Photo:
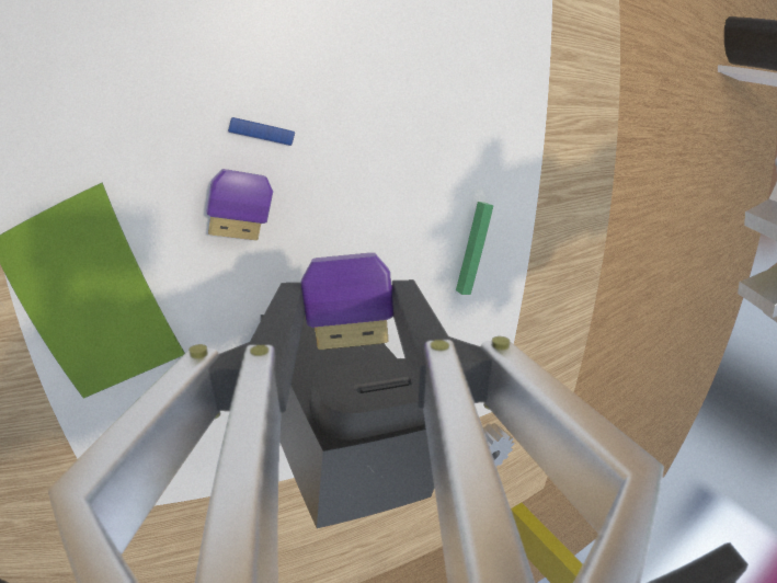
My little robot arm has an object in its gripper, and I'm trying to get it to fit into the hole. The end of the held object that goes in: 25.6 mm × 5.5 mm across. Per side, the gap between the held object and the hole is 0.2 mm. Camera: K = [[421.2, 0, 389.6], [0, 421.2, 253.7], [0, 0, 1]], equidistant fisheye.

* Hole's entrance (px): (386, 384)
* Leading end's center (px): (353, 343)
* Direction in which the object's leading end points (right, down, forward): [0.08, 0.98, 0.19]
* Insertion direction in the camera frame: [-0.15, 0.95, 0.29]
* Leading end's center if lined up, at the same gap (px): (393, 343)
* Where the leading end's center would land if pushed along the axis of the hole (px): (347, 386)

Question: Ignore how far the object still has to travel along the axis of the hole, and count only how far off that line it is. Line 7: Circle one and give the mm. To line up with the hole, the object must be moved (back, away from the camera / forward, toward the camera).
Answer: Back, away from the camera, 5.2 mm

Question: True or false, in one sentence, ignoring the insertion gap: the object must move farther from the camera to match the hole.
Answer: True, it must move farther from the camera.

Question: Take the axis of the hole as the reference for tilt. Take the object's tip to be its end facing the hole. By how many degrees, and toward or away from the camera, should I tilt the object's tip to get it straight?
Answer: 5.7 degrees, away from the camera.

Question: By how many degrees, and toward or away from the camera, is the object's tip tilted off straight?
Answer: 5.7 degrees, toward the camera.

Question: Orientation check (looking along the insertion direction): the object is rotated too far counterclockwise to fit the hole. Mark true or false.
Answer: False

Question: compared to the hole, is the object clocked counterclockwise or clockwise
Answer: clockwise

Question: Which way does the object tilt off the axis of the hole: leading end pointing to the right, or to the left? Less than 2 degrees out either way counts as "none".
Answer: Right

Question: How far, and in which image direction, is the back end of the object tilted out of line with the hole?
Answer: 13.4° to the left

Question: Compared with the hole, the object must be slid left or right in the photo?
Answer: Right

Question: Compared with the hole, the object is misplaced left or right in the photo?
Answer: Left
